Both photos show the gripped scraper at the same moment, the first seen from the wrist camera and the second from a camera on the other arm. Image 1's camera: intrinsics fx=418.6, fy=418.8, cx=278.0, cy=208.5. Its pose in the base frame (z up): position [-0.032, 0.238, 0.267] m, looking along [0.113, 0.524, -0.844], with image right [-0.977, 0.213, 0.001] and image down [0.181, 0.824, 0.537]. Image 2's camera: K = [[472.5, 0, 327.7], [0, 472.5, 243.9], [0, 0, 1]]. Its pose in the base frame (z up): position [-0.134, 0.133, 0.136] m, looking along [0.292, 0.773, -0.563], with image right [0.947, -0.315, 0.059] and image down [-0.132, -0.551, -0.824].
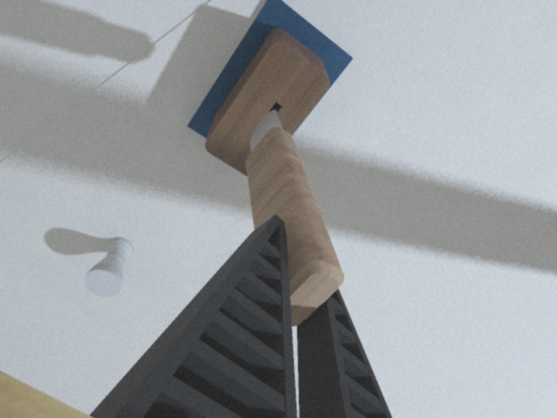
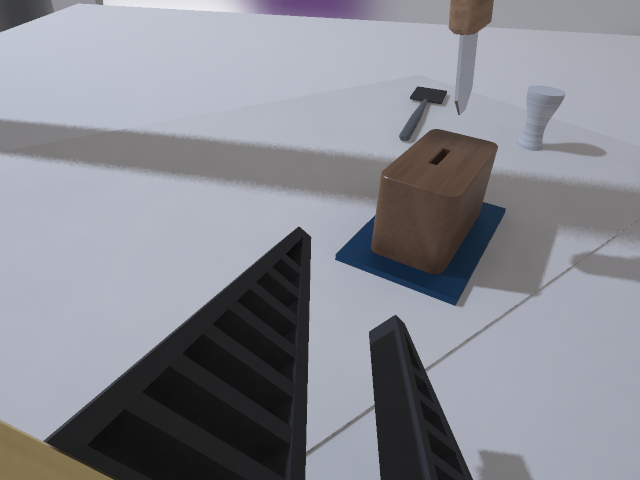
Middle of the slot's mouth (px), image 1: (266, 120)
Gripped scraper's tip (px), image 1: (261, 120)
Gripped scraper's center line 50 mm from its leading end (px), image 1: (273, 167)
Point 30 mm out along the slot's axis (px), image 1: (265, 142)
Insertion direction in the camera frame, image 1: [0.00, -0.54, 0.84]
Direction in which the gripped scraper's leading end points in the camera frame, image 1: [-0.12, -0.55, 0.83]
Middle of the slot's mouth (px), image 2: (440, 155)
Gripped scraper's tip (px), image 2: (461, 112)
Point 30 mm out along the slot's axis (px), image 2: (453, 94)
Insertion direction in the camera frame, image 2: [-0.06, 0.82, 0.56]
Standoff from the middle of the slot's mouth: 25 mm
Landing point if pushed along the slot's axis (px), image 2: (450, 163)
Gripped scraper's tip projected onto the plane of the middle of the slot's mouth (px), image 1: (263, 104)
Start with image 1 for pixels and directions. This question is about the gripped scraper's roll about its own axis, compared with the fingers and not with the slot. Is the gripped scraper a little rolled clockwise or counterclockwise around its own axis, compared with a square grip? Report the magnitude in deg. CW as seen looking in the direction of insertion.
Counterclockwise, 11°
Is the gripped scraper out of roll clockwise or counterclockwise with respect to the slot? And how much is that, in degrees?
Clockwise, 2°
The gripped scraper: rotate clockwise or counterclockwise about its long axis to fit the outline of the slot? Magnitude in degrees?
Counterclockwise, 2°
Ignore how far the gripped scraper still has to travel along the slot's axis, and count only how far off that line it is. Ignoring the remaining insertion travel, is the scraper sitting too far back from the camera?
No.
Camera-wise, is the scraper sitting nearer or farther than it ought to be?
nearer
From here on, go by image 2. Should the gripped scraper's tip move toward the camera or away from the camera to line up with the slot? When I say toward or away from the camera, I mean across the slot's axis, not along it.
Away
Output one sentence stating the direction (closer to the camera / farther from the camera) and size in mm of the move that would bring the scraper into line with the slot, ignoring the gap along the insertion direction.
Move it 8 mm farther from the camera.
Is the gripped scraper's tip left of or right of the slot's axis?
Right
